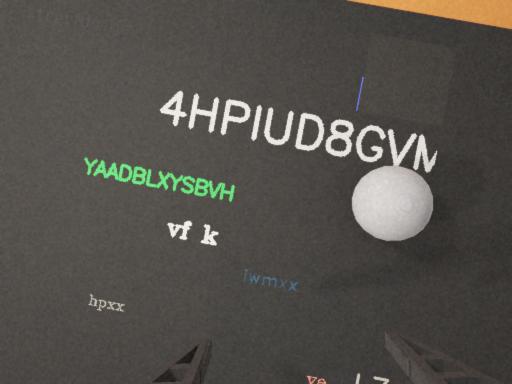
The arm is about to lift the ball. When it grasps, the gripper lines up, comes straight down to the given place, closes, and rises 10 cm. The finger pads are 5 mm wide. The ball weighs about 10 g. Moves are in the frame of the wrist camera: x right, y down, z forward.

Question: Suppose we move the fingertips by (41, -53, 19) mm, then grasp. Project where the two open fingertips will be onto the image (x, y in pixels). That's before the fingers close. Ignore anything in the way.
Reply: (315, 199) and (465, 192)

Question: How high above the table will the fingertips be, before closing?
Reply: 18 mm

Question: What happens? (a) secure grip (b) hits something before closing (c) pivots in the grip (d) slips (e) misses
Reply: a
